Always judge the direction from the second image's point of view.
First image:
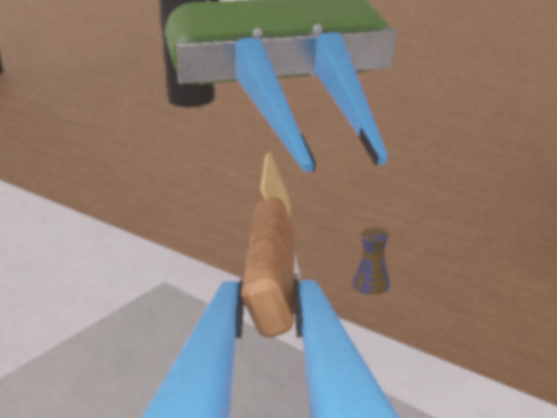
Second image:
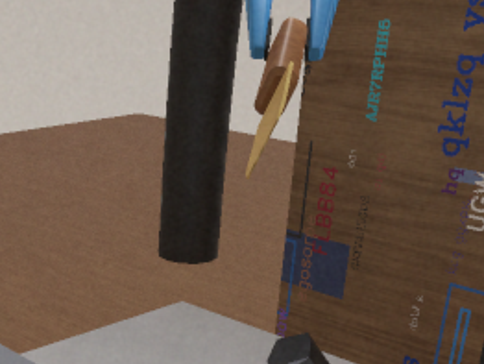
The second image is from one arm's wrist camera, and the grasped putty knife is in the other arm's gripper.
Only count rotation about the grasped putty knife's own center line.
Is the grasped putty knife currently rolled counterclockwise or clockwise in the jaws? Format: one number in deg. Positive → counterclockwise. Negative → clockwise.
-22
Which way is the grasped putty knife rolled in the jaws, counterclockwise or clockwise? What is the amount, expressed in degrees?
clockwise, 22°
